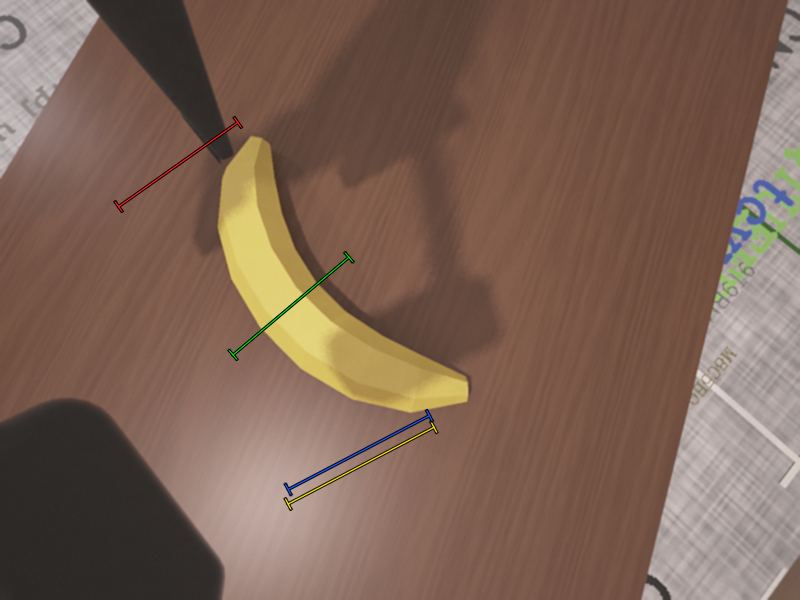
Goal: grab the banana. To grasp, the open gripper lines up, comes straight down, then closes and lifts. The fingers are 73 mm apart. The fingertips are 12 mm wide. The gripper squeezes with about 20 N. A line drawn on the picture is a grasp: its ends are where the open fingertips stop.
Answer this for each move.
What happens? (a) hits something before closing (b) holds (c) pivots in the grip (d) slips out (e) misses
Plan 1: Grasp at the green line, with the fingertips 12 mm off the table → b
